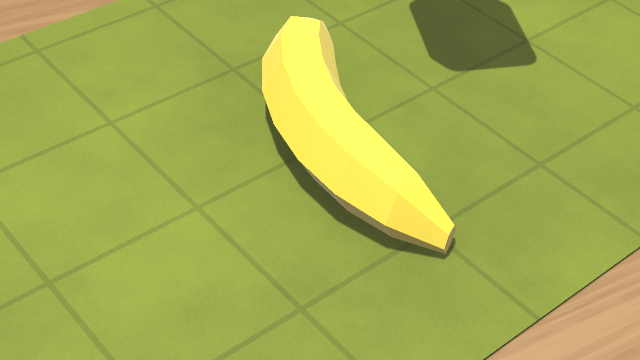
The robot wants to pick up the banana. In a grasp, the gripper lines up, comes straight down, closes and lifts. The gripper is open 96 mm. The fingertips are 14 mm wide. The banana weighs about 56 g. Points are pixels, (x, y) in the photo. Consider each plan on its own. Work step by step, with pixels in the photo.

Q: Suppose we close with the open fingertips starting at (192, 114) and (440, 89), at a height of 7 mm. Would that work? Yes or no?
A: Way in: clear.
The fingers overlap it by 18 mm from their tips.
Width at the pads: 30 mm
Once gripped, the pads press on it about 5° from head-on.
Weight: about 56 g
Center of mass: (328, 116), 17 mm horizontally from the middle of where it's gripped
The pads can hold that.
Answer: Yes

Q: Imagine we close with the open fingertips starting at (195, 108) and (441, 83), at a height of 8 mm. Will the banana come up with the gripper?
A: Way in: clear.
The fingers overlap it by 18 mm from their tips.
Width at the pads: 32 mm
Once gripped, the pads press on it about 5° from head-on.
Weight: about 56 g
Center of mass: (328, 116), 18 mm horizontally from the middle of where it's gripped
The pads can hold that.
Answer: Yes.
